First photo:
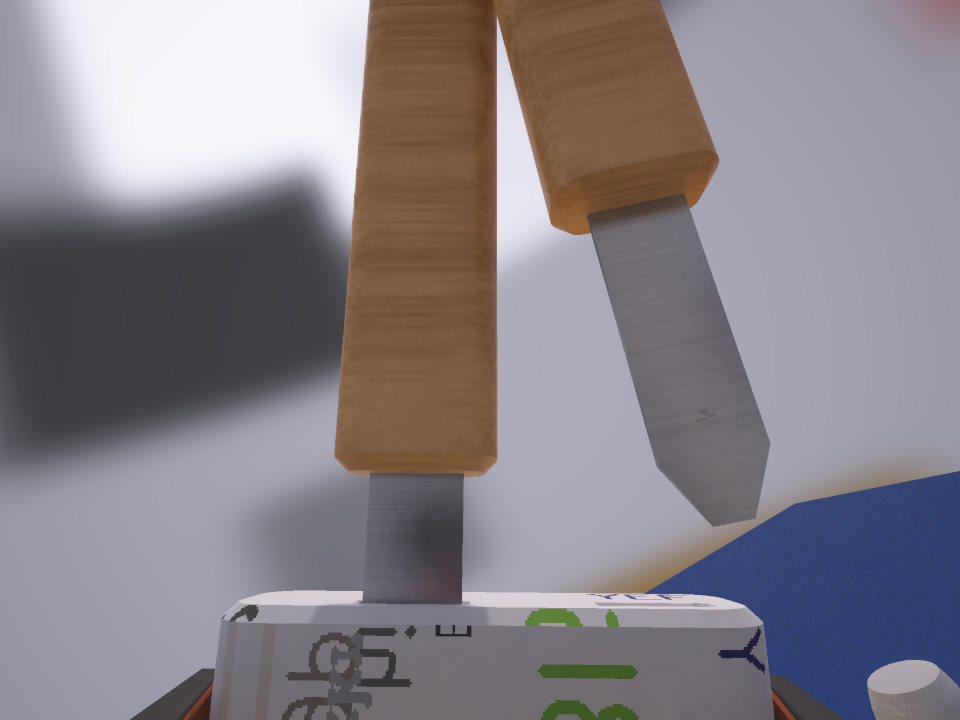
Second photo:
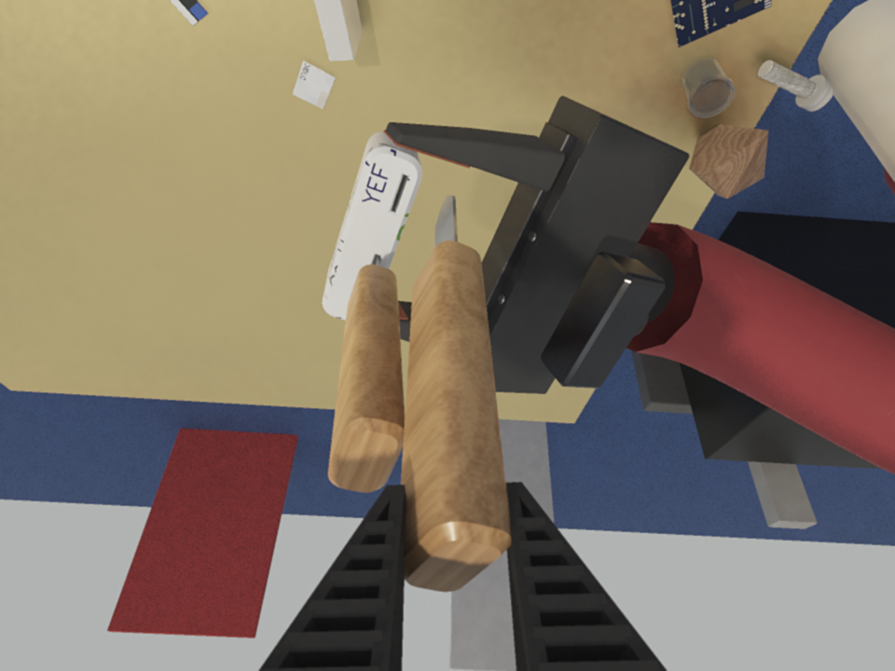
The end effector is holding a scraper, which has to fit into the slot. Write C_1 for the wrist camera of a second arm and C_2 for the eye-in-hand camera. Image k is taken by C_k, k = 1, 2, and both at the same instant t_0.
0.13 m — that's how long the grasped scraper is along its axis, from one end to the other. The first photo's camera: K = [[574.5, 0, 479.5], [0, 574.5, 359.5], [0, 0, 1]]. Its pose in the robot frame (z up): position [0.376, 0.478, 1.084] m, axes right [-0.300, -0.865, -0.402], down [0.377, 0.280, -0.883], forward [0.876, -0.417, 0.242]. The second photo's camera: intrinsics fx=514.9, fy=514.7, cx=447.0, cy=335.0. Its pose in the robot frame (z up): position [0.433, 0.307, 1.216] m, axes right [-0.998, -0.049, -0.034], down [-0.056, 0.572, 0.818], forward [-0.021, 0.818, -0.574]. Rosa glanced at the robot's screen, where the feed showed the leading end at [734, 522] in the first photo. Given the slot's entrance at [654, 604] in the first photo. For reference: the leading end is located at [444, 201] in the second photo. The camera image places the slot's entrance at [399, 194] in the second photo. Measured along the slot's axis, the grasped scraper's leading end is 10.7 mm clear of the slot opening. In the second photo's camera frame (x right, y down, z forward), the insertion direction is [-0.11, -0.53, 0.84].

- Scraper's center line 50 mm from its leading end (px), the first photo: [622, 166]
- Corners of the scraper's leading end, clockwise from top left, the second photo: [447, 195], [448, 195], [442, 207], [441, 206]
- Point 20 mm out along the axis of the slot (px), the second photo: [401, 212]
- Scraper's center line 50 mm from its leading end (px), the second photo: [446, 285]
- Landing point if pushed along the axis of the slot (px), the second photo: [441, 192]
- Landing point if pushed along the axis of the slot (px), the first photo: [745, 622]
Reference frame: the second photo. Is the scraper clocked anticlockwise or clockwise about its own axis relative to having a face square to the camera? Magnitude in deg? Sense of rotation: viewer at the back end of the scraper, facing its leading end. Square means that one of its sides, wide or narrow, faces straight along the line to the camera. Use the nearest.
Clockwise, 27 degrees
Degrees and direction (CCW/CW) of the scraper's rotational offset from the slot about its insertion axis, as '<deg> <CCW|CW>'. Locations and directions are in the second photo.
4 CW
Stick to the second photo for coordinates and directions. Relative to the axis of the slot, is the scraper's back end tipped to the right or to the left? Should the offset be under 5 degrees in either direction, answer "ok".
Left
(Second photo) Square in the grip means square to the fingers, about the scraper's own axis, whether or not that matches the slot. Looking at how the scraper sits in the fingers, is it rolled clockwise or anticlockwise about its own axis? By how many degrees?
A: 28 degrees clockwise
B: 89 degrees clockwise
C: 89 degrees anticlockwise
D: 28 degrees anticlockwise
A
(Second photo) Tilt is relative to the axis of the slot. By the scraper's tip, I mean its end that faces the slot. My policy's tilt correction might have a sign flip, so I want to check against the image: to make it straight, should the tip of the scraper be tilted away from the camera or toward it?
The tip should be tilted away from the camera.
